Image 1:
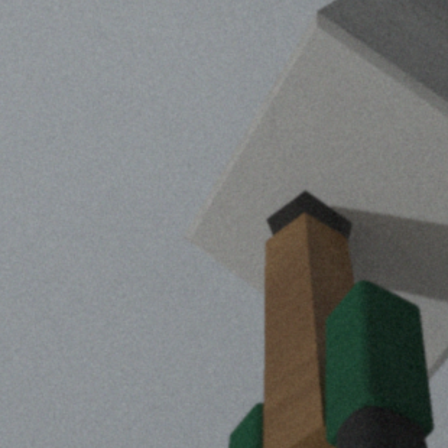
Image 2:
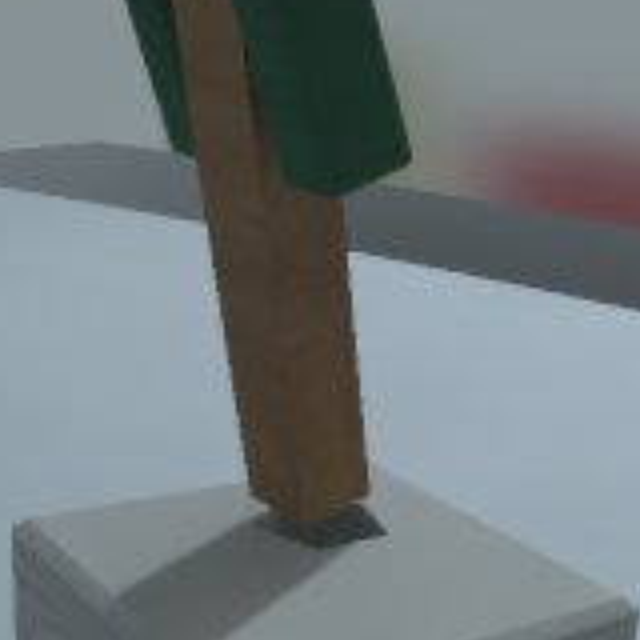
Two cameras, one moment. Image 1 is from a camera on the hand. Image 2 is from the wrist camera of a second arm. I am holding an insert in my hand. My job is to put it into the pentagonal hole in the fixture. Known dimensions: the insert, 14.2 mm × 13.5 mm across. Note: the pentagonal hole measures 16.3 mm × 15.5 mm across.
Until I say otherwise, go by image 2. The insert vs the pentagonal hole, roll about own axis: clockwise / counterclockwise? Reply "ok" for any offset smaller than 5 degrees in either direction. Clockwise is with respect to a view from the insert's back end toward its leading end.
ok
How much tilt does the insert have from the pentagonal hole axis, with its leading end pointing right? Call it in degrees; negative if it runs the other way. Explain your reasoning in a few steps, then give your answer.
Leading end at [312, 484]
30 mm back along its center line: [284, 264]
If it were straight, that would be at [329, 233]
The difference has a component of 40.9 px left
At about 9.21 px/mm, that's 40.9 / 9.21 = 4.4 mm
Its back end leans asin(4.4 / 30) = 8° that way, so its leading end points right
=> 8
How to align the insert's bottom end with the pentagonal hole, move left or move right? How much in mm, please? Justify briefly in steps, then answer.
Leading end at [312, 484], pentagonal hole at [320, 521]
Gap along the axis ≈ 5.0 mm
Pushed straight in, it lands at [309, 522]
Its miss has a component of 11.3 px left
Scale that way ≈ 8.35 px/mm
Offset = 11.3 / 8.35 = 1.4 mm
=> 1.4 mm right
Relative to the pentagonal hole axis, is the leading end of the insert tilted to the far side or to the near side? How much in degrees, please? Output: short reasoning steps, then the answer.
If it were straight, the insert would be seen about 69° from end-on
It's seen about 51° from end-on
Its back end leans 69 - 51 = 18° to the near side, so its leading end points to the far side
=> 18 degrees to the far side
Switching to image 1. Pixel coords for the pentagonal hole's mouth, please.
[309, 235]
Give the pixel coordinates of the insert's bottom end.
[306, 252]
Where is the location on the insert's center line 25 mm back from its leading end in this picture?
[312, 321]
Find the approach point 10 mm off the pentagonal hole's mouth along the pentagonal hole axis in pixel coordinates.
[290, 257]
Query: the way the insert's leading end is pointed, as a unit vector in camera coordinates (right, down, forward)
[-0.04, -0.38, 0.93]
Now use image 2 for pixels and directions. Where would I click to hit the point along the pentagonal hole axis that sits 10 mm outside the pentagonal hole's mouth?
[326, 443]
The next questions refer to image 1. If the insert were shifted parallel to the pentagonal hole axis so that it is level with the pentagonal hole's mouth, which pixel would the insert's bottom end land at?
[315, 241]
